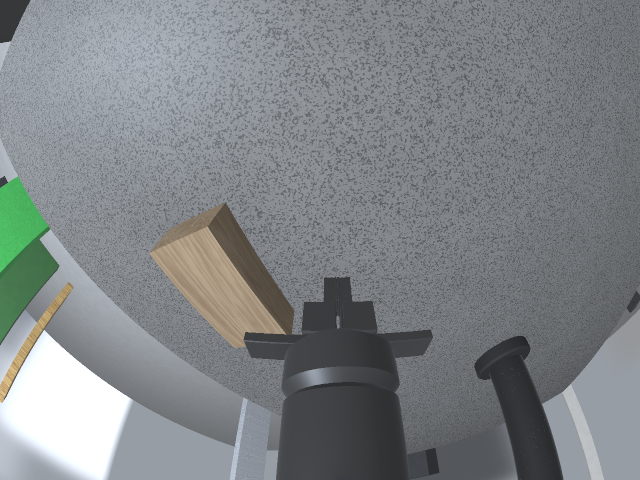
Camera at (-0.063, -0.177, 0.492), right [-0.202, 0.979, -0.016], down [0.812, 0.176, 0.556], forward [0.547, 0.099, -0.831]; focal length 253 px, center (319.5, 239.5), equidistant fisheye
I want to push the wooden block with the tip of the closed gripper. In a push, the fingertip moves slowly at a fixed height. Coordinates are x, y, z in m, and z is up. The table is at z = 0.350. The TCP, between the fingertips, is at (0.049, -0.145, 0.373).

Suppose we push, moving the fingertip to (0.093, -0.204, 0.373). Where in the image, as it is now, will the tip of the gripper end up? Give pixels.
(246, 312)

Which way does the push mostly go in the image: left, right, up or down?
left

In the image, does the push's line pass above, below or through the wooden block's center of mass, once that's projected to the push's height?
Below it

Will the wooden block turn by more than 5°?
Yes.

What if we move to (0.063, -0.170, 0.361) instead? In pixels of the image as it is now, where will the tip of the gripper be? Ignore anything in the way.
(297, 283)

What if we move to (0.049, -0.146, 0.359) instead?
(334, 271)
